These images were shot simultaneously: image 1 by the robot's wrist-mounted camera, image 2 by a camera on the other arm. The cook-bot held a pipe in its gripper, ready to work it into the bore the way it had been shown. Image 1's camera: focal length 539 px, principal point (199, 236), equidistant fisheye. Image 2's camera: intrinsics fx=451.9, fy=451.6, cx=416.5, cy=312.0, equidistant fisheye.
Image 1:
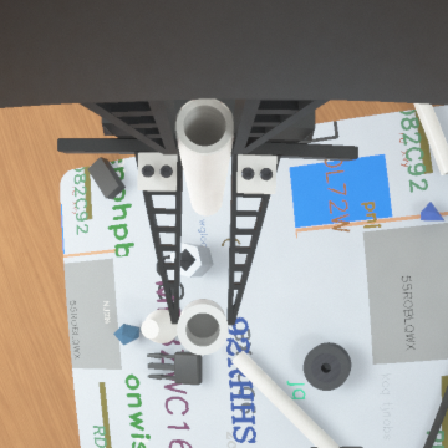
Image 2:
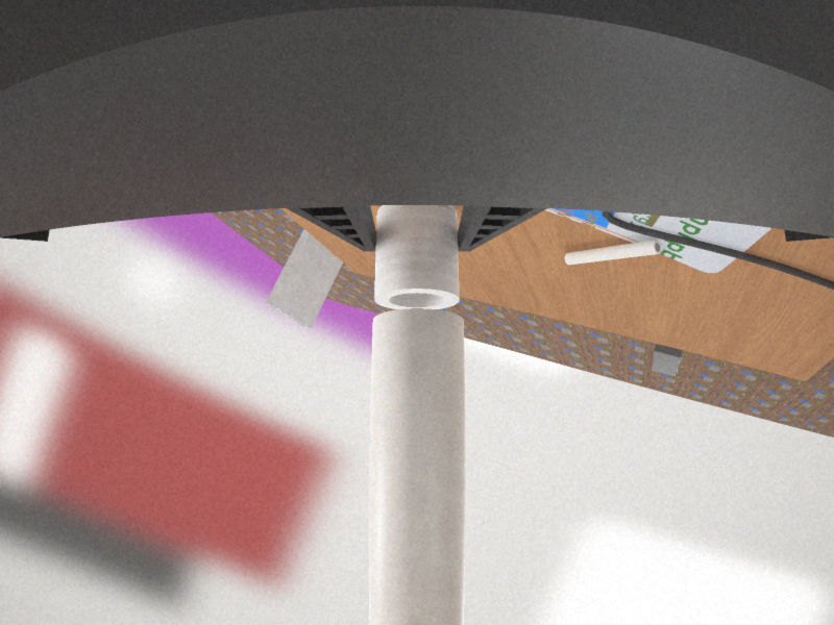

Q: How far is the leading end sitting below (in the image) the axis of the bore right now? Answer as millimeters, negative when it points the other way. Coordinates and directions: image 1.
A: -54

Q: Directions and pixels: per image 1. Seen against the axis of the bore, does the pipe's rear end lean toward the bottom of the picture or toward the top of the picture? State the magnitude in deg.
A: 3° up

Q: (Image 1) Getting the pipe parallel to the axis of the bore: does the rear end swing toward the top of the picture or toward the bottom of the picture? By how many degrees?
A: 3° down

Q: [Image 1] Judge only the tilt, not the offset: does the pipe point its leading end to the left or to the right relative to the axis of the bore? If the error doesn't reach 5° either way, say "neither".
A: neither
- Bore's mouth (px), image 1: (202, 329)
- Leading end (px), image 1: (206, 200)
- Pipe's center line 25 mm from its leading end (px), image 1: (206, 190)
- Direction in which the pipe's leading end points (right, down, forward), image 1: [0.02, 0.08, 1.00]
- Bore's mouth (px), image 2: (416, 300)
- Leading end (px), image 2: (418, 322)
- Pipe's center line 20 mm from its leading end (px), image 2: (417, 470)
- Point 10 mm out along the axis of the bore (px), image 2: (416, 338)
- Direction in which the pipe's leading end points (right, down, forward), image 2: [0.01, -0.96, 0.29]
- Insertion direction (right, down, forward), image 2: [0.00, -0.97, 0.23]
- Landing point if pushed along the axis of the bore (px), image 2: (418, 206)
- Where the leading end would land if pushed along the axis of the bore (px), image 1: (206, 203)

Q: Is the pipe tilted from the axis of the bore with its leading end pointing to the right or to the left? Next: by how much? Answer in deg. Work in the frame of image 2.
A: 0°

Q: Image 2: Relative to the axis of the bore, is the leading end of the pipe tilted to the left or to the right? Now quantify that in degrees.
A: 0°
